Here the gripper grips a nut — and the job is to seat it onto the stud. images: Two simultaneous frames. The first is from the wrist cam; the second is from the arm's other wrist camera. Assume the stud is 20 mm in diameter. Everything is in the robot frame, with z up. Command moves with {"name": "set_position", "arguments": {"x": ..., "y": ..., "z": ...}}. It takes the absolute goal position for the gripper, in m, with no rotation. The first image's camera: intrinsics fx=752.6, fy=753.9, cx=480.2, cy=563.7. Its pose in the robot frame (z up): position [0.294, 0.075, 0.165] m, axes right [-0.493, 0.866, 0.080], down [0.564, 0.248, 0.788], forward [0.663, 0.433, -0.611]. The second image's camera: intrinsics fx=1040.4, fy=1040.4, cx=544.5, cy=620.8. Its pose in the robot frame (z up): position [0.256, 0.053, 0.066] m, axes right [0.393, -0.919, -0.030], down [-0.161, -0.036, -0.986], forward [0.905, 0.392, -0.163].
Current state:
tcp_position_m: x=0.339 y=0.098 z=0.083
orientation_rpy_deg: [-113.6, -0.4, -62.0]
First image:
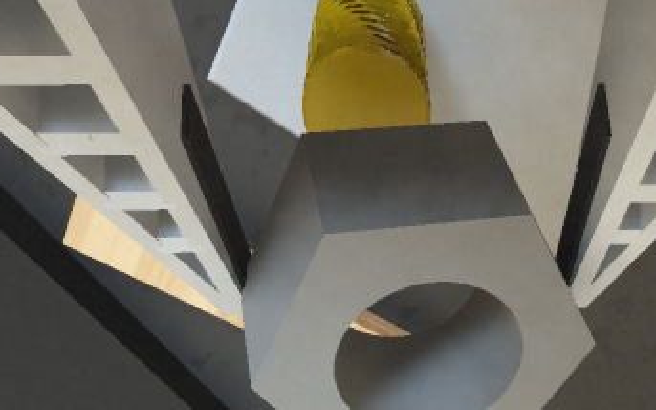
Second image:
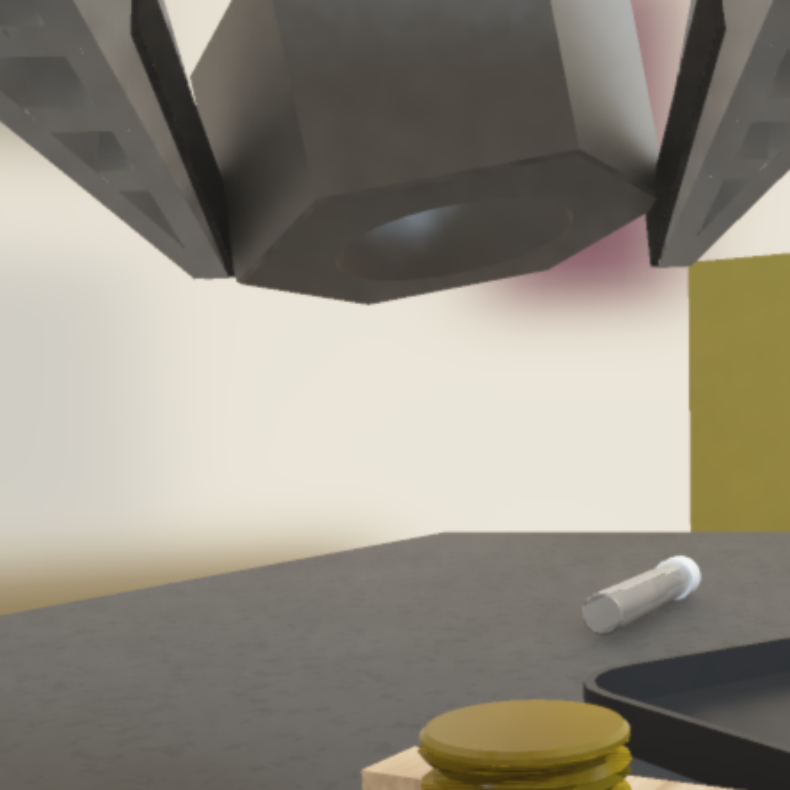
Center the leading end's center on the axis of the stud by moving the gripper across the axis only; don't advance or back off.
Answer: {"name": "set_position", "arguments": {"x": 0.342, "y": 0.094, "z": 0.083}}
